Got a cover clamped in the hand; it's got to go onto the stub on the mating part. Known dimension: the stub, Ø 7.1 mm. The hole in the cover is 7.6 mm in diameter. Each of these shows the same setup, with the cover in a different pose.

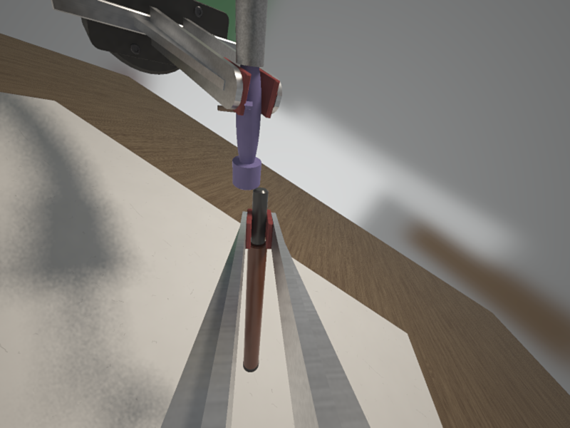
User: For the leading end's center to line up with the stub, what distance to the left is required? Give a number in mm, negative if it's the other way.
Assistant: -7
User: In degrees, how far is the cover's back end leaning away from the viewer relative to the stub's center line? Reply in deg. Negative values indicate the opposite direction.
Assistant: -16
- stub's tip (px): (260, 189)
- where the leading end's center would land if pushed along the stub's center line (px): (246, 186)

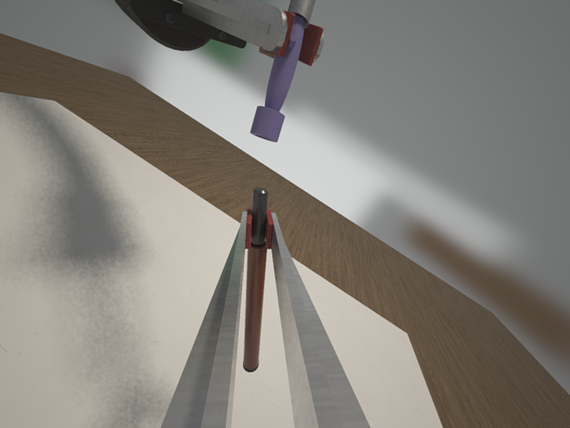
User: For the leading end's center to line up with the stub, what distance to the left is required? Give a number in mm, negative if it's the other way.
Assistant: 0
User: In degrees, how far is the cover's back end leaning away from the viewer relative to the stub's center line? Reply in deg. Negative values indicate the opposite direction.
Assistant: 10
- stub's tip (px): (260, 189)
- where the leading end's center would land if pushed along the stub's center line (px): (260, 187)

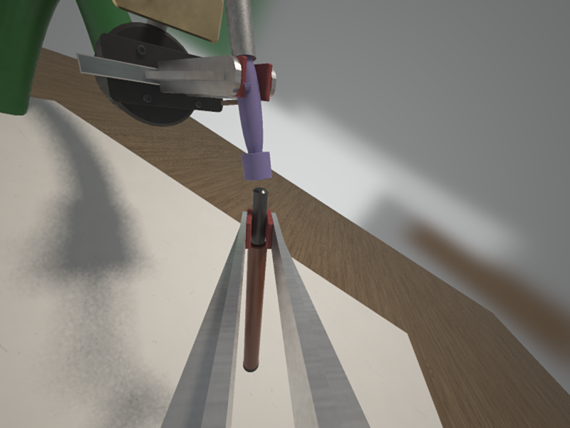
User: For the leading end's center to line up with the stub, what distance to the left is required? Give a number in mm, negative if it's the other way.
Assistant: -1
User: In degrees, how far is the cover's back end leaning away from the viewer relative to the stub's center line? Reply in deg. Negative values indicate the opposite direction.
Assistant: 6
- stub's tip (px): (260, 189)
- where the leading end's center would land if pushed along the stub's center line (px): (257, 188)

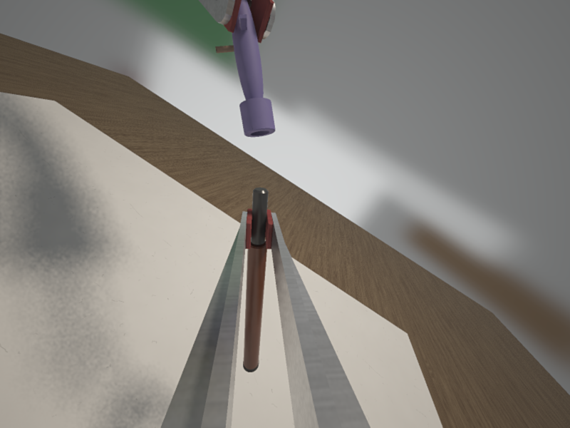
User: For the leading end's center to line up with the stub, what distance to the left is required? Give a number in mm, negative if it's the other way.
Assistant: -2
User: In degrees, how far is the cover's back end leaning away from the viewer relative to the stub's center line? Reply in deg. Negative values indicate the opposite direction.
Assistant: 16
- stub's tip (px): (260, 189)
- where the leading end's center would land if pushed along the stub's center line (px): (257, 192)

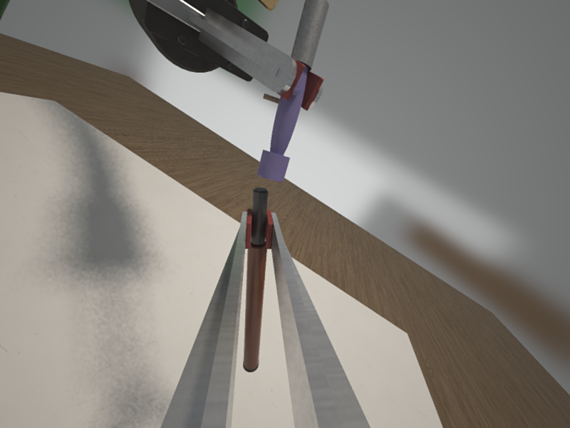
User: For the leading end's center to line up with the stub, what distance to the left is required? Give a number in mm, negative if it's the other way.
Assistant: 4
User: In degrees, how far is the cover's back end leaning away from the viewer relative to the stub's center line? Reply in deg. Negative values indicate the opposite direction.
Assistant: 7
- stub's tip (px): (260, 189)
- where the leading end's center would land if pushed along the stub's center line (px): (269, 189)

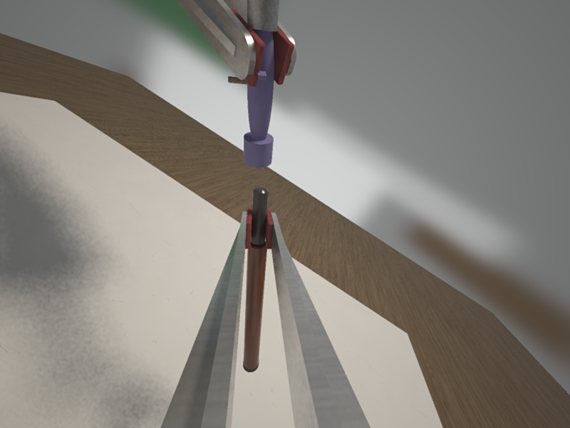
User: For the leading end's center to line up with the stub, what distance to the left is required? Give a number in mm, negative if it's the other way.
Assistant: -2
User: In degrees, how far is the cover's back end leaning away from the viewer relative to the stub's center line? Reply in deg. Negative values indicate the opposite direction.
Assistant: -20
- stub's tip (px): (260, 189)
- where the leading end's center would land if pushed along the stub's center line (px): (256, 186)

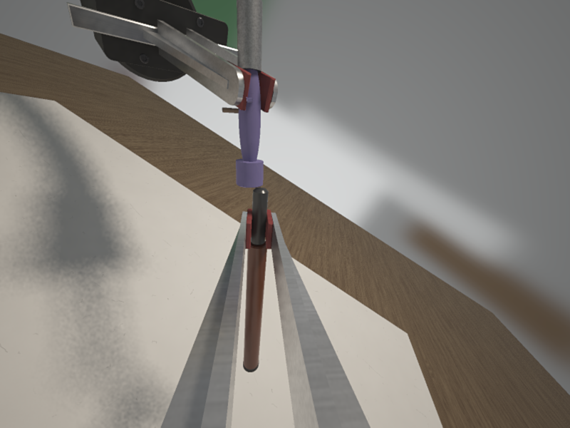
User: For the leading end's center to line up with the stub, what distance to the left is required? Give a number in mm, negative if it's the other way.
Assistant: -5
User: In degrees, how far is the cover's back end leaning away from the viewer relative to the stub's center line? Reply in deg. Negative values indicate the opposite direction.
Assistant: 1
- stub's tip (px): (260, 189)
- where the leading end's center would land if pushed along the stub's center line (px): (249, 185)

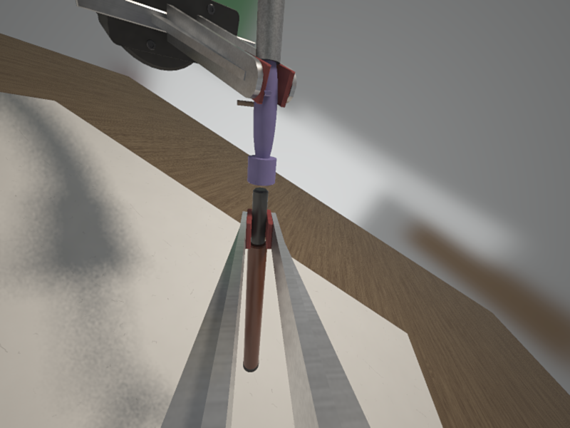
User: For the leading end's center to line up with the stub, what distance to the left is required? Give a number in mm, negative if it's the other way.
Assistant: 0
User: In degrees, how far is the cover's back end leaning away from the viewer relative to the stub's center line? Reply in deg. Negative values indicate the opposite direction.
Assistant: 0
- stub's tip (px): (260, 189)
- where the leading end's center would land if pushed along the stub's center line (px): (260, 189)
